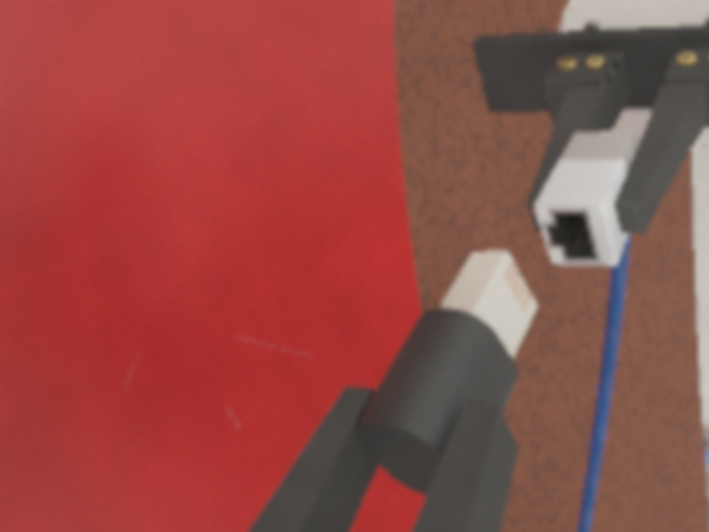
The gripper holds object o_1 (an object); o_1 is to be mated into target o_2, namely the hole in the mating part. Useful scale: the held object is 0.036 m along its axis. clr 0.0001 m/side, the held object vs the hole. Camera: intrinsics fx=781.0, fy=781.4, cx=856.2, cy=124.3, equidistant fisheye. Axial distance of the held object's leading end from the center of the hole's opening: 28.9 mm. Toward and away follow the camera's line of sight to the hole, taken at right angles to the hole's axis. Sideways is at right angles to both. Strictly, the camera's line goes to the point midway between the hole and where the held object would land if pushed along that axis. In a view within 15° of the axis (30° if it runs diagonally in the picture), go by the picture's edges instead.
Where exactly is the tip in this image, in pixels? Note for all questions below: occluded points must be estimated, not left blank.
[505, 279]

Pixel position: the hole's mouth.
[575, 236]

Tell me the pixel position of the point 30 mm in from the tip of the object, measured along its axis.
[428, 427]

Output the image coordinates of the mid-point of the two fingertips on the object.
[431, 411]

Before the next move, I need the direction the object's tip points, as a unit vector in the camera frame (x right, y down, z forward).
[0.04, -0.52, 0.86]

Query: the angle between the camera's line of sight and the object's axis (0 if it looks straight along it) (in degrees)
50 degrees

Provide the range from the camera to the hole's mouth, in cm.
15.6 cm

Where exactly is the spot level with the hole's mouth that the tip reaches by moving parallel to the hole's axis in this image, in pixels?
[560, 174]

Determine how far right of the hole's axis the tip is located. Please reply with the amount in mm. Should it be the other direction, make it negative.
-7.9

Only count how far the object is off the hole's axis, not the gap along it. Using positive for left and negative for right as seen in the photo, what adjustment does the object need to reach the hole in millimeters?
-7.9 mm

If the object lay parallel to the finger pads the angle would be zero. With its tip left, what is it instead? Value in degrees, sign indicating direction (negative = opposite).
-2

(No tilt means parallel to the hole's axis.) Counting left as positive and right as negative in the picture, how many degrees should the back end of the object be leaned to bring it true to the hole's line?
-2°

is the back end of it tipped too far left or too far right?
left

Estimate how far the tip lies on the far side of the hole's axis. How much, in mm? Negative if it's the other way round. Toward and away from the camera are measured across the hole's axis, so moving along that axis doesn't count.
-12.2

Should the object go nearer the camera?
No

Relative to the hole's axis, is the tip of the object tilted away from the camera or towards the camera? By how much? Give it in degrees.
towards, 1 degree
